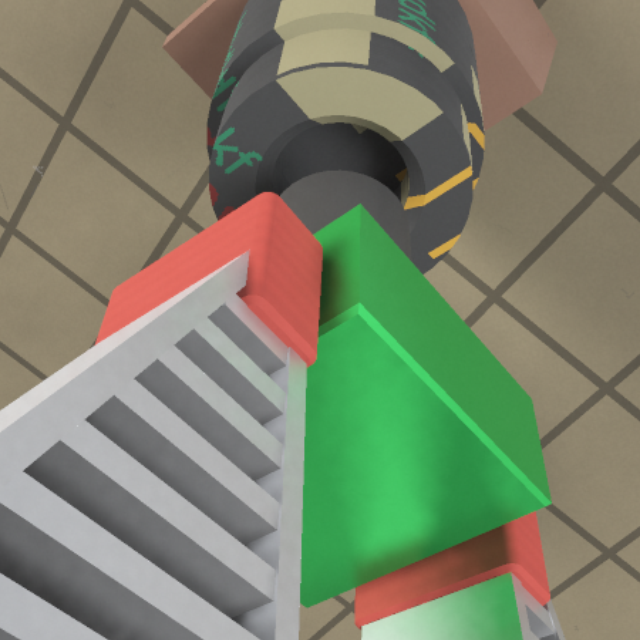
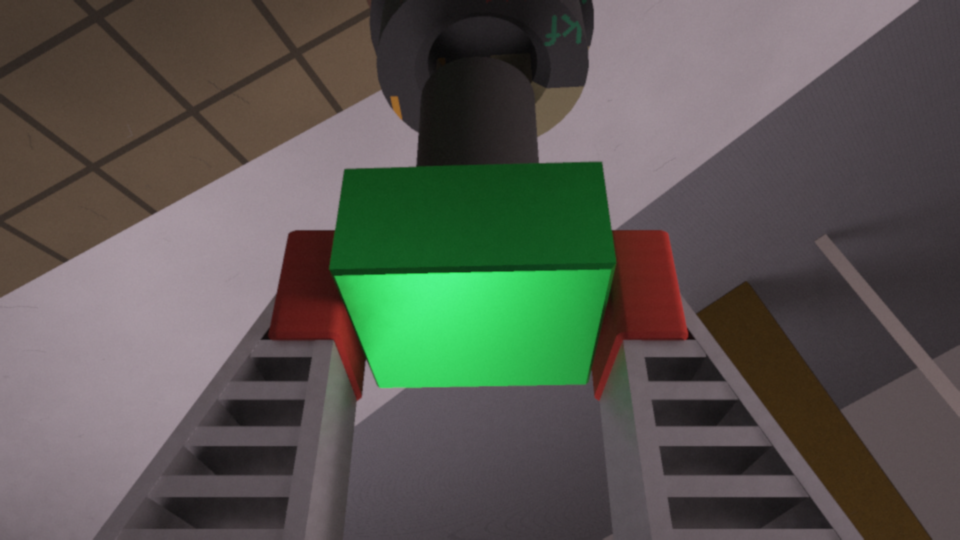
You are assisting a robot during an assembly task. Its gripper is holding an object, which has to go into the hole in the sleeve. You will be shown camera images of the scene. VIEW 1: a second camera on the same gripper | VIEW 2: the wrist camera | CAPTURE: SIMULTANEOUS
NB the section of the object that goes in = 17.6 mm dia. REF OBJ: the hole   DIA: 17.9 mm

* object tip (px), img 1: (338, 233)
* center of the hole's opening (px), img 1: (339, 193)
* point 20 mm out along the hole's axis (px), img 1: (329, 290)
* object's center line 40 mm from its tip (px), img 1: (328, 479)
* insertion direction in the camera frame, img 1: [0.07, -0.70, 0.71]
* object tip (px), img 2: (477, 103)
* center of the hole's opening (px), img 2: (482, 73)
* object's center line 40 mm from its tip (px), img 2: (477, 332)
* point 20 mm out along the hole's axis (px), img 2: (484, 161)
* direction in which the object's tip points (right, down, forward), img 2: [0.00, -0.83, 0.55]
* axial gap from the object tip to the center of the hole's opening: 7.7 mm
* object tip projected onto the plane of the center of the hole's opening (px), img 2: (477, 71)
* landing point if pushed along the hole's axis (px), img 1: (341, 199)
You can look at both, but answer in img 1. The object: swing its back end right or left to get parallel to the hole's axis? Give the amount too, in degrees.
left, 2°
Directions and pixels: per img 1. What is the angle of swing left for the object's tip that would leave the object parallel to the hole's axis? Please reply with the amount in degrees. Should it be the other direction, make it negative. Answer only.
-2
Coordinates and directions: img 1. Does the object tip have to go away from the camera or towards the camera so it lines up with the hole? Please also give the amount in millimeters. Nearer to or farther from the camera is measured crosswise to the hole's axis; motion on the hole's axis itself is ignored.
towards, 0.8 mm
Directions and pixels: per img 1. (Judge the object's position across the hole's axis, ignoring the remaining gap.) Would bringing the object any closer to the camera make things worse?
No
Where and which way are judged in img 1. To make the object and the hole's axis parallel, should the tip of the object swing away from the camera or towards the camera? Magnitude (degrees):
towards, 1°
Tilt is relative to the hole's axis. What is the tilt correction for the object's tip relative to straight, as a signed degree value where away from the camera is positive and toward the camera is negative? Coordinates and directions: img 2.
+2°
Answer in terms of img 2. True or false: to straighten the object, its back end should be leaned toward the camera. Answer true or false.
true
